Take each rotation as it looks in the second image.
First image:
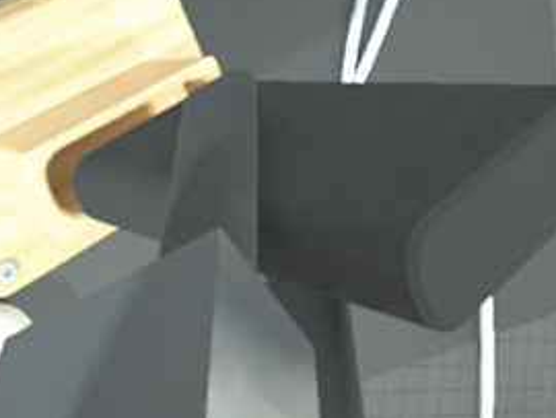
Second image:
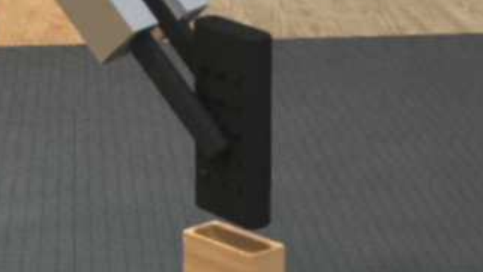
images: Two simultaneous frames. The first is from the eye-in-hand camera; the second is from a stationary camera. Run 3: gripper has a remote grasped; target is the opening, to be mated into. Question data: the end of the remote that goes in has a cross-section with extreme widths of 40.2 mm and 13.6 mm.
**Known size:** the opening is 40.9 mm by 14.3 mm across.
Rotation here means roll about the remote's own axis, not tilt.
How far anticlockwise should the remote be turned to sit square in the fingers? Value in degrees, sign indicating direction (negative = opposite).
15.2

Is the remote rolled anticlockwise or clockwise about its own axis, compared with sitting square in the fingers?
Clockwise
